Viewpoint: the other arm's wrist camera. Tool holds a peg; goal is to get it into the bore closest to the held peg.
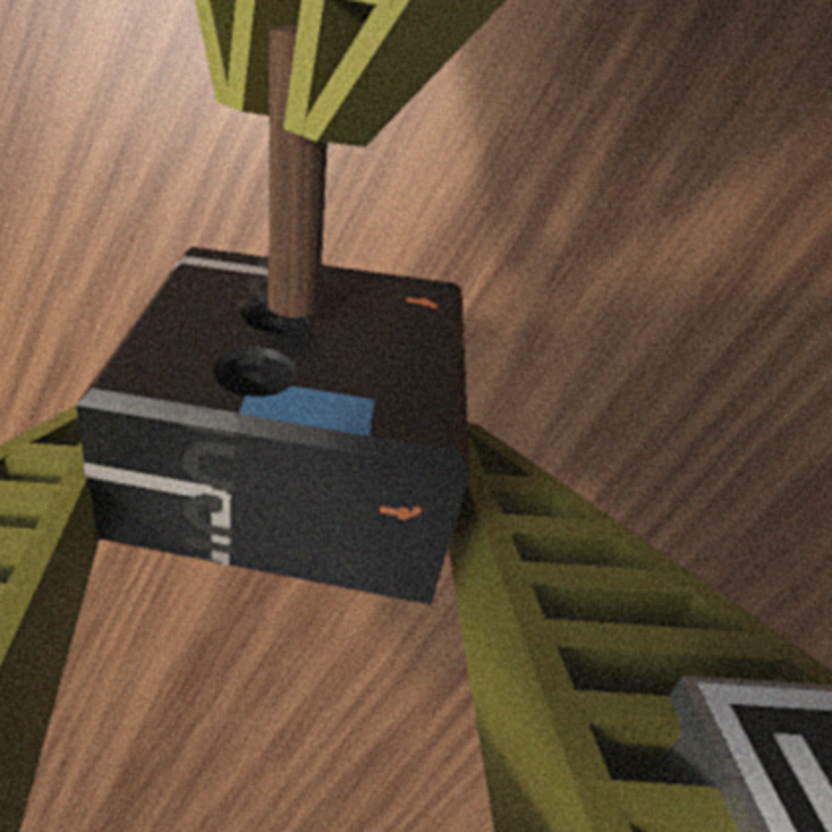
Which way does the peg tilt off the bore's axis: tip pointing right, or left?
right
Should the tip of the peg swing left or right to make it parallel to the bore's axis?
left
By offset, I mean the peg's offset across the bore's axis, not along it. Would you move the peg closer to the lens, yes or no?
No
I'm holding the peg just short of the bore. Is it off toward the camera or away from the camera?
It's off toward the camera.
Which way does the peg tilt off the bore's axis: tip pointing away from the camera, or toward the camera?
toward
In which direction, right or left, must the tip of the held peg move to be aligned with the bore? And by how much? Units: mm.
1.8 mm left
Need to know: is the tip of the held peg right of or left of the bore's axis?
right
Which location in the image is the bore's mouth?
(278, 313)
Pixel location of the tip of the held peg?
(294, 304)
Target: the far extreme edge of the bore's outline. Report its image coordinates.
(279, 297)
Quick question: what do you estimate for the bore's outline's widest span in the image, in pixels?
65
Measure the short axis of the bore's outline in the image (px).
33
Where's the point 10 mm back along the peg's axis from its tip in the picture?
(296, 221)
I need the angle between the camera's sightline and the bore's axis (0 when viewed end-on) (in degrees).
59
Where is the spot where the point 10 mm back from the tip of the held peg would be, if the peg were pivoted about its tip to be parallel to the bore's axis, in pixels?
(300, 223)
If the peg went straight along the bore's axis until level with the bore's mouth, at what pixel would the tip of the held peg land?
(293, 320)
